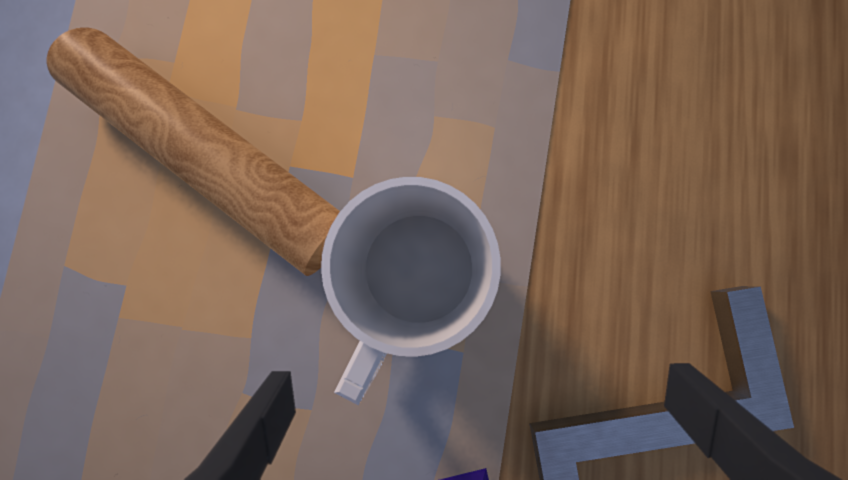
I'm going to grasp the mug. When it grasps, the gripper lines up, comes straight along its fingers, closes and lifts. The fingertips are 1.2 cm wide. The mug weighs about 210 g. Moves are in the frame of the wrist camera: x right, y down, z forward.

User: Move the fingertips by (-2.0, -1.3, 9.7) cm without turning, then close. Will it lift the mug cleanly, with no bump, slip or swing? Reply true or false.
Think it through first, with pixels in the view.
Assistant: Open fingertips: (315, 292) and (506, 287)
Their height above the table: 6.2 cm
Way in: clear.
The fingers overlap it by 3.5 cm from their tips.
Width at the pads: 7.1 cm
Once gripped, the pads press on it about 10° from head-on.
Weight: about 210 g
Center of mass: (410, 278)
The pads can hold that.
Answer: true
